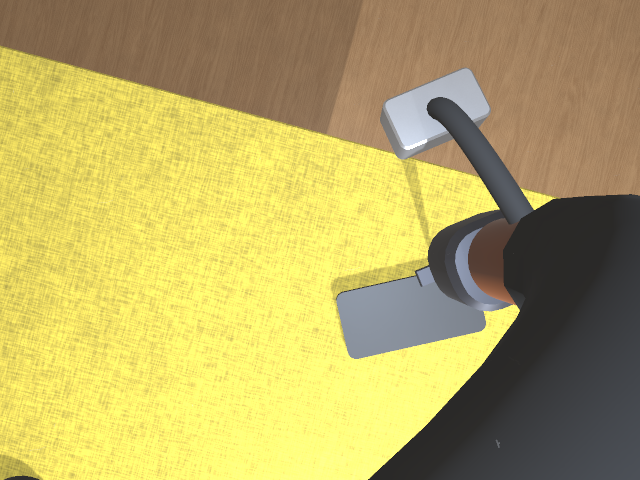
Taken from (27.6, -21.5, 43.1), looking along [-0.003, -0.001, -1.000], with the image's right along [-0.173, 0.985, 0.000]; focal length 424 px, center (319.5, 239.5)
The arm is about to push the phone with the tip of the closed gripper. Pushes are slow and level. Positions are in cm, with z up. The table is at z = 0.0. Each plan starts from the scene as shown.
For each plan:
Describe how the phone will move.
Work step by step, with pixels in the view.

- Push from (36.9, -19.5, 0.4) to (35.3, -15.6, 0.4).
Center of mass: (410, 311)
Path: (323, 335) to (364, 326)
Looking along the push, its line passes 0.4 cm right of the center of mass.
That leaves almost no lever to turn it.
Answer: It slides along with almost no turn.

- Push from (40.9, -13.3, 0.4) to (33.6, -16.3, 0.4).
Center of mass: (410, 311)
Path: (377, 385) to (360, 308)
Looking along the push, its line passes 4.9 cm left of the center of mass.
Pushing on the left turns it clockwise.
Answer: It slides, and turns clockwise by about 30° (seen from above).

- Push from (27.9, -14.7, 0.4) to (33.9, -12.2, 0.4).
Center of mass: (410, 311)
Path: (385, 256) to (399, 318)
Looking along the push, its line passes 1.2 cm right of the center of mass.
Pushing on the right turns it counterclockwise.
Answer: It slides, and turns counterclockwise by about 20° (seen from above).

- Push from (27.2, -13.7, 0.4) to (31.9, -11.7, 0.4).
Center of mass: (410, 311)
Path: (396, 250) to (407, 299)
The line of the push goes through the center of mass.
That leaves almost no lever to turn it.
Answer: It slides along with almost no turn.

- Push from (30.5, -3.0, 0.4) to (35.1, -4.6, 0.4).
Center of mass: (410, 311)
Path: (496, 301) to (472, 343)
Looking along the push, its line passes 7.0 cm left of the center of mass.
Pushing on the left turns it clockwise.
Answer: It slides, and turns clockwise by about 15° (seen from above).

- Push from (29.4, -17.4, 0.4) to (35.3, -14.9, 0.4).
Center of mass: (410, 311)
Path: (357, 266) to (370, 327)
Looking along the push, its line passes 4.2 cm right of the center of mass.
Pushing on the right turns it counterclockwise.
Answer: It slides, and turns counterclockwise by about 25° (seen from above).
